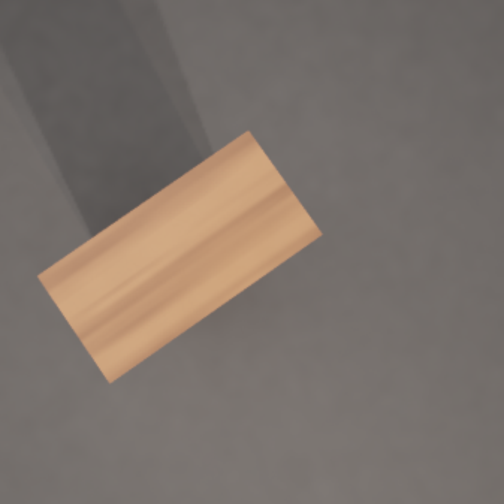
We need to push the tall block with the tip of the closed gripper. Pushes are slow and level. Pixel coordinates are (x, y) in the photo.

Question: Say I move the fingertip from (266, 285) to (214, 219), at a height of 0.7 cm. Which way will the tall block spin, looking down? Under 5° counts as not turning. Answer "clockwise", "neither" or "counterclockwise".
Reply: counterclockwise
